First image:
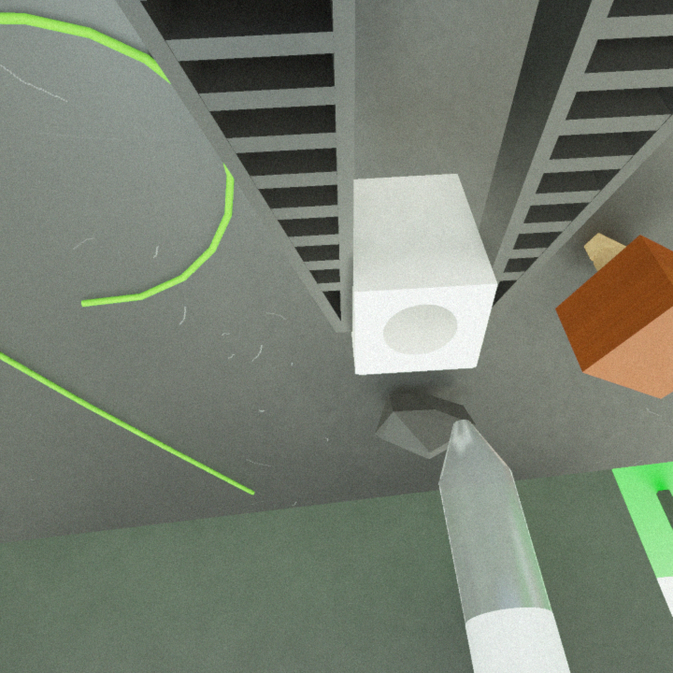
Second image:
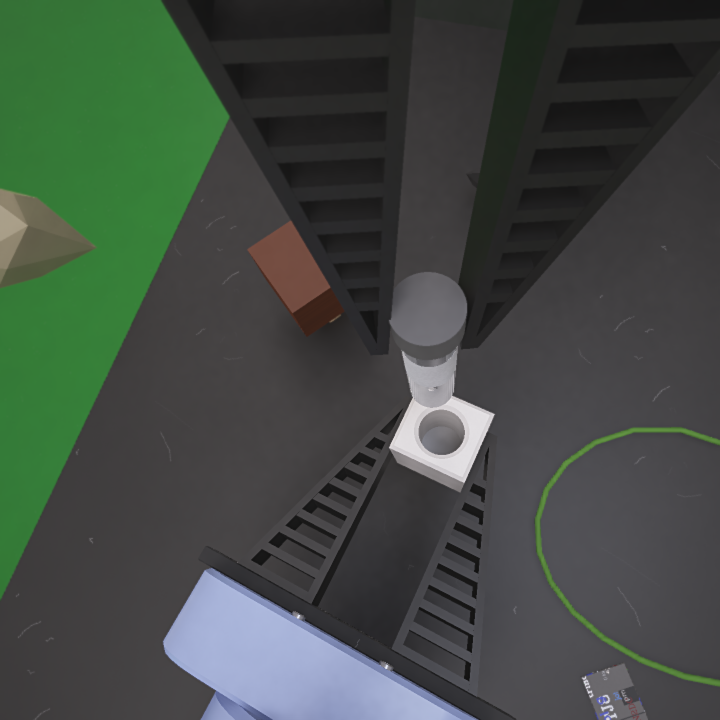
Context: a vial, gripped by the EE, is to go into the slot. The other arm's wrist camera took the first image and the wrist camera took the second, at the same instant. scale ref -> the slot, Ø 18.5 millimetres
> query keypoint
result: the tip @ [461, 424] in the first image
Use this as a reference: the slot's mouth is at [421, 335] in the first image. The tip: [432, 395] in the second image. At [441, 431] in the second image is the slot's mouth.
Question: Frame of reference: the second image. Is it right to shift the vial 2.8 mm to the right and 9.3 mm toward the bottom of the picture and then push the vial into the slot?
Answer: Yes. It's already straight, so go ahead.
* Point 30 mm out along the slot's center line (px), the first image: [443, 442]
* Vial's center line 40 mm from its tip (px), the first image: [506, 612]
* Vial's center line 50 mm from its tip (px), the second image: [429, 353]
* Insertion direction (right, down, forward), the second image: [0.13, 0.29, 0.95]
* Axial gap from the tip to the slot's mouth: 21.4 mm
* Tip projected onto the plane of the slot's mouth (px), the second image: [433, 408]
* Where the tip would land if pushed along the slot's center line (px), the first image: [444, 352]
